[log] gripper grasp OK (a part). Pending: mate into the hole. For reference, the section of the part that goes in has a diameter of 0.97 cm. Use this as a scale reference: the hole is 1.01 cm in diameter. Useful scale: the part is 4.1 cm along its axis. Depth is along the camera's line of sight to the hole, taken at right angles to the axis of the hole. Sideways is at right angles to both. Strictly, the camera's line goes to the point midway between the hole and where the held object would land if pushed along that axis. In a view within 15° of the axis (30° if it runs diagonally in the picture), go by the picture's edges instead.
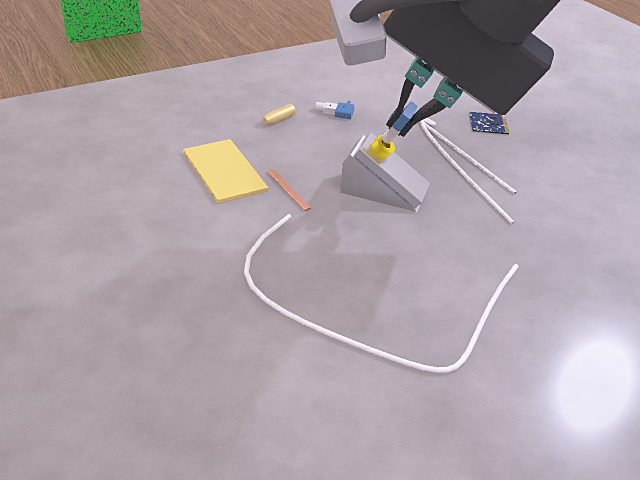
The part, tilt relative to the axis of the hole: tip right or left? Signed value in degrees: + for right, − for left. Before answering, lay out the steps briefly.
Tip at (386, 139)
30 mm back along its center line: (403, 118)
If it were straight, that would be at (407, 118)
The difference has a component of 2.6 px left
At about 1.14 px/mm, that's 2.6 / 1.14 = 2.3 mm
Its tail end leans asin(2.3 / 30) = 4° that way, so its tip points right
Answer: 4
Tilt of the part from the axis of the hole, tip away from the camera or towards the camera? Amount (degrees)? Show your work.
Tip at (386, 139)
30 mm back along its center line: (403, 118)
If it were straight, that would be at (407, 118)
The difference has a component of 1.9 px towards the camera
At about 0.57 px/mm, that's 1.9 / 0.57 = 3.3 mm
Its tail end leans asin(3.3 / 30) = 6° that way, so its tip points away from the camera
Answer: Away, 6°
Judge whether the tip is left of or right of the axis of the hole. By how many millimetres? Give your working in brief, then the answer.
Tip at (386, 139), hole at (386, 143)
Gap along the axis ≈ 1.1 mm
Pushed straight in, it lands at (385, 140)
Its miss has a component of 2.9 px left
Scale that way ≈ 1.1 px/mm
Offset = 2.9 / 1.1 = 2.6 mm
Answer: Left, 2.6 mm
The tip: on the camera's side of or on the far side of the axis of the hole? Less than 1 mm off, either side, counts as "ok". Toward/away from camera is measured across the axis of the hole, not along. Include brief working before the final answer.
Tip at (386, 139), hole at (386, 143)
Gap along the axis ≈ 1.1 mm
Pushed straight in, it lands at (385, 140)
Its miss has a component of 2.1 px away from the camera
Scale that way ≈ 0.59 px/mm
Offset = 2.1 / 0.59 = 3.6 mm
Answer: Far side
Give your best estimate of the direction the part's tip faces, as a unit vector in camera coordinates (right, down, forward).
[-0.44, 0.52, 0.74]
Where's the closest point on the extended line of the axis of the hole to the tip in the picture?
(386, 142)
